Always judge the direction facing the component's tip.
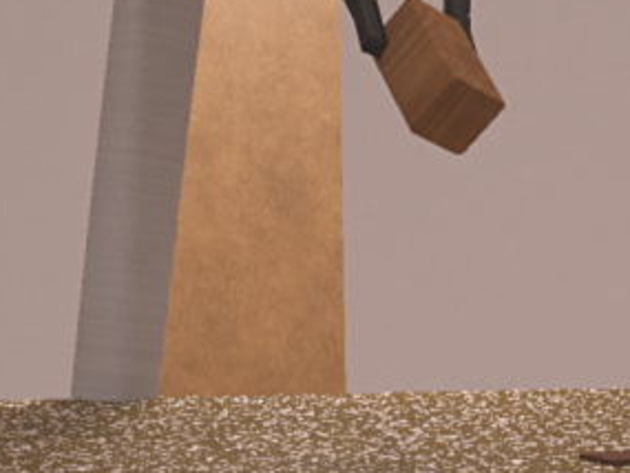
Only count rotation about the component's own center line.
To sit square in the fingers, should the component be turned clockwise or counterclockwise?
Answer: counterclockwise
